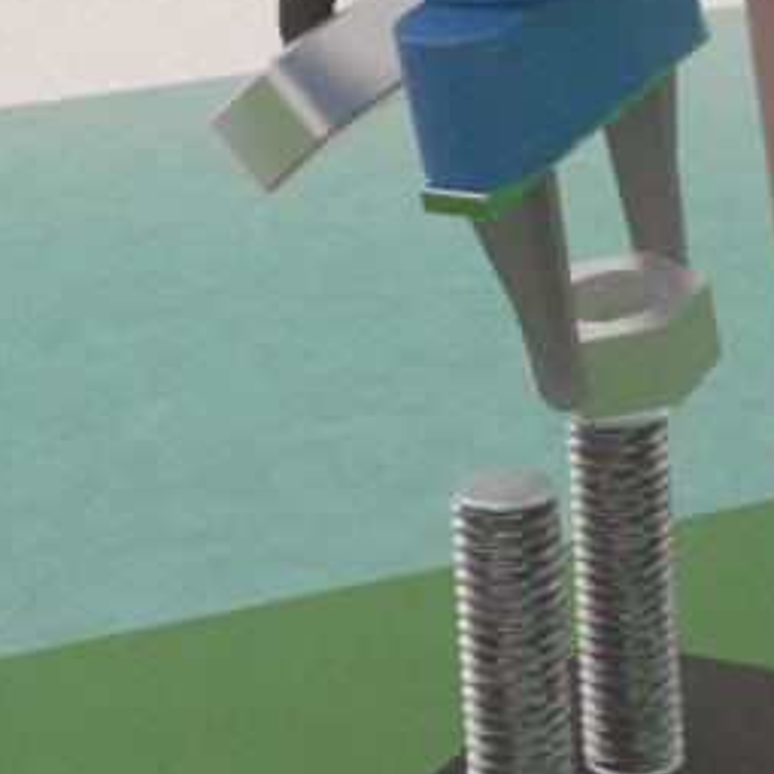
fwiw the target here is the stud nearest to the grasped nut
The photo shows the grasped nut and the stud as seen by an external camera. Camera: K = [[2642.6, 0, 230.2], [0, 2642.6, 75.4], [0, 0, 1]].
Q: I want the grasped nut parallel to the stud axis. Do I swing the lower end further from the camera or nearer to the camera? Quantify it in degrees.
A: 11° nearer

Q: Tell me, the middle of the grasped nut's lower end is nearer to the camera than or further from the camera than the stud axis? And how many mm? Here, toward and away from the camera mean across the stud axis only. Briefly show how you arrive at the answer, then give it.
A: Lower end at (626, 373), stud at (616, 407)
Gap along the axis ≈ 8.7 mm
Pushed straight on, it lands at (628, 409)
Its miss has a component of 2.2 px nearer to the camera
Scale that way ≈ 1.38 px/mm
Offset = 2.2 / 1.38 = 1.6 mm
Answer: 1.6 mm nearer

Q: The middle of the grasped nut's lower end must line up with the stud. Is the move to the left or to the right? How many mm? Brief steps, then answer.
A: Lower end at (626, 373), stud at (616, 407)
Gap along the axis ≈ 8.7 mm
Pushed straight on, it lands at (628, 409)
Its miss has a component of 11.5 px to the right
Scale that way ≈ 4.36 px/mm
Offset = 11.5 / 4.36 = 2.6 mm
Answer: 2.6 mm left

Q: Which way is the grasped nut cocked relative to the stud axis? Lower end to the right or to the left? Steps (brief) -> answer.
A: Lower end at (626, 373)
20 mm back along its center line: (611, 297)
If it were straight, that would be at (622, 289)
The difference has a component of 11.3 px to the left
At about 4.41 px/mm, that's 11.3 / 4.41 = 2.6 mm
Its top leans asin(2.6 / 20) = 7° that way, so its lower end points to the right
Answer: Right

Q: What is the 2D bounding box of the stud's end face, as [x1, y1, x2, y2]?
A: [569, 392, 664, 422]

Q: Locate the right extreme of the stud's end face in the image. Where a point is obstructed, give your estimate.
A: (664, 405)

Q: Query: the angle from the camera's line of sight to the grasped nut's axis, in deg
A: 61

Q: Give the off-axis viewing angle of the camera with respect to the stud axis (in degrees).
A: 72

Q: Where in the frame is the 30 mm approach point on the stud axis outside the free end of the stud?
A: (610, 282)
